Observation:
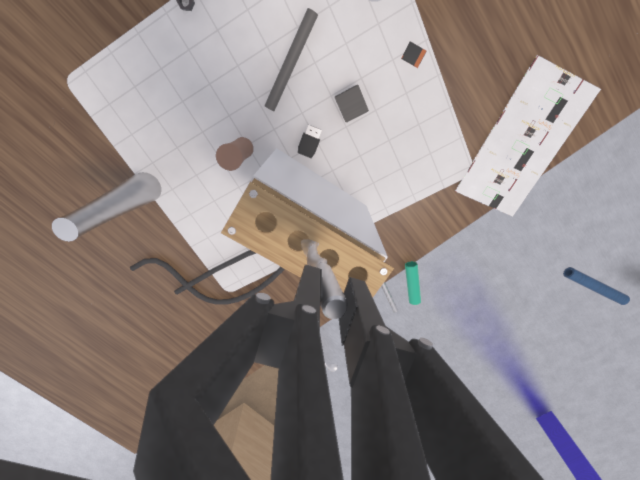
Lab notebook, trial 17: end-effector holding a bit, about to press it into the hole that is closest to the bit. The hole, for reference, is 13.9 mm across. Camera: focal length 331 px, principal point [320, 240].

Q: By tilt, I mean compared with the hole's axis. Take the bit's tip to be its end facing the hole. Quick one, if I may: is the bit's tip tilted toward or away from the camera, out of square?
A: Toward

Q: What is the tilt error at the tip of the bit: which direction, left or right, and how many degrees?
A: Left, 5°

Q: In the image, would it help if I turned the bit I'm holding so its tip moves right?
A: Yes

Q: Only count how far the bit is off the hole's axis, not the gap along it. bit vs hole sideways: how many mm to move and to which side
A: 7.3 mm, left

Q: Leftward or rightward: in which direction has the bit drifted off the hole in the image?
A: Rightward

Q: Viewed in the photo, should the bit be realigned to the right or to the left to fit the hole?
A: Left

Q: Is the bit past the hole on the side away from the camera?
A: Yes

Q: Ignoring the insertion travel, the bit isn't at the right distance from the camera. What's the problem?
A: It's too far from the camera.

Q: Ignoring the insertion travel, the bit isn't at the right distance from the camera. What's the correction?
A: Bring it closer to the camera.
